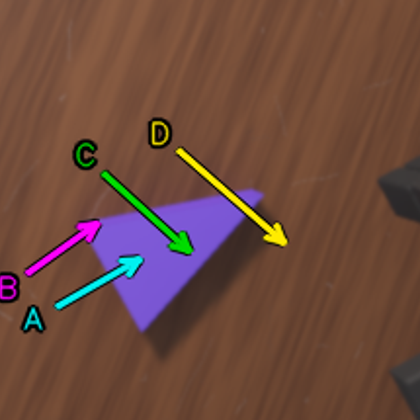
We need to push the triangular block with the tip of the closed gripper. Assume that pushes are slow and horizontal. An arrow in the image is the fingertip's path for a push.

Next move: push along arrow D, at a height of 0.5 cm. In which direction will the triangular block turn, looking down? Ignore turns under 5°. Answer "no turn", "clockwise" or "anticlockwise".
clockwise
